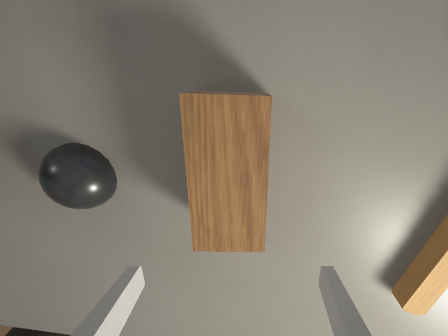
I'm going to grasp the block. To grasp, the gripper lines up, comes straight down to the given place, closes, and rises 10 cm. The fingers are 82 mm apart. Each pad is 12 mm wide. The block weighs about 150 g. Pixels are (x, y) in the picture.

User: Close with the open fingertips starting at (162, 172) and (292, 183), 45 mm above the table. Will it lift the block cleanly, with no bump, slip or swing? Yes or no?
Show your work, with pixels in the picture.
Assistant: Way in: clear.
The fingers overlap it by 4 mm from their tips.
Width at the pads: 50 mm
Once gripped, the pads press on it head-on.
Weight: about 150 g
Center of mass: (230, 171), 2 mm horizontally from the middle of where it's gripped
The pads can hold that.
Answer: Yes
